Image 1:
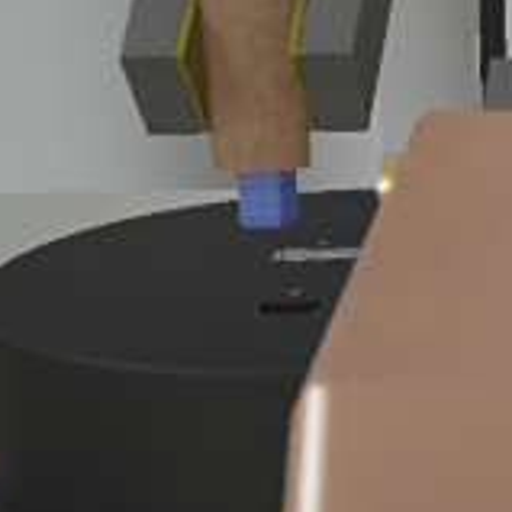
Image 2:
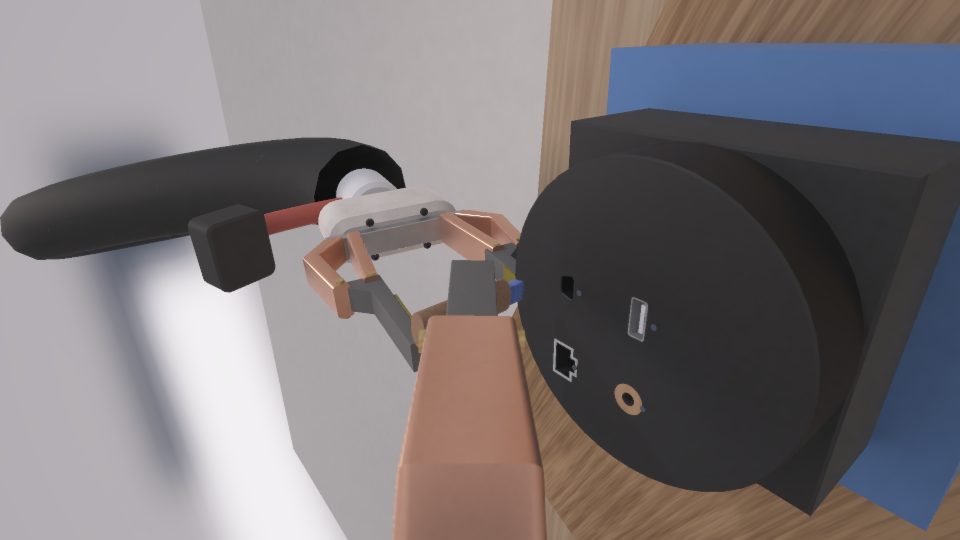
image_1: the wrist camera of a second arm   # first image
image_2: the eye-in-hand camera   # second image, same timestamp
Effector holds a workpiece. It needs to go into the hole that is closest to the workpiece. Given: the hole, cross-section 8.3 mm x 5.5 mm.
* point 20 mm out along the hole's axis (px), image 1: (277,159)
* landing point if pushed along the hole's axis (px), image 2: (547,277)

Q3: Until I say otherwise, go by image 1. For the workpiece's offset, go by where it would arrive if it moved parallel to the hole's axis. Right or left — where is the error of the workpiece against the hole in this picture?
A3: Left

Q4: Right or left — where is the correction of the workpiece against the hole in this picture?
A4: Right
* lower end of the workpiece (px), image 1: (266,223)
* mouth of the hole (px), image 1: (289,307)

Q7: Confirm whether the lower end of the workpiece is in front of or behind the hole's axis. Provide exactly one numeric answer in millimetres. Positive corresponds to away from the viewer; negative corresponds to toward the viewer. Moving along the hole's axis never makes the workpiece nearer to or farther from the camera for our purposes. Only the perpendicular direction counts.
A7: -9.1

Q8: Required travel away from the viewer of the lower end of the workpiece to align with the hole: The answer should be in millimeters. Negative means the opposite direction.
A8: 9.1
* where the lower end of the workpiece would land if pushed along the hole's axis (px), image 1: (275,327)
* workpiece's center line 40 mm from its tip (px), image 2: (420,329)

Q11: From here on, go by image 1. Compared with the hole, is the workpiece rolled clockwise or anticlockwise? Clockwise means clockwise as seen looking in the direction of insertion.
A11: clockwise

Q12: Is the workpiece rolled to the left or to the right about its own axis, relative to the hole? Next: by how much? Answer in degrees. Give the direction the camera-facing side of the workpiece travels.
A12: left, 7 degrees
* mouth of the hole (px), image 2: (566,286)
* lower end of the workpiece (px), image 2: (518,288)
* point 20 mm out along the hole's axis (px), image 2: (523,305)
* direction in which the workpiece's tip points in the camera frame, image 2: [0.76, -0.29, 0.58]

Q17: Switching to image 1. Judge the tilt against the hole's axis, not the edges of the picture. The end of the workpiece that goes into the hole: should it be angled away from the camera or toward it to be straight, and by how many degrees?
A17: Away from the camera, 2°

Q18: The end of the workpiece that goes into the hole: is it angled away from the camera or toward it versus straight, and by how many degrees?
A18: Toward the camera, 2°
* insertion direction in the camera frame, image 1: [0.02, 0.96, 0.27]
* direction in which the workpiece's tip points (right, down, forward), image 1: [0.03, 0.97, 0.23]
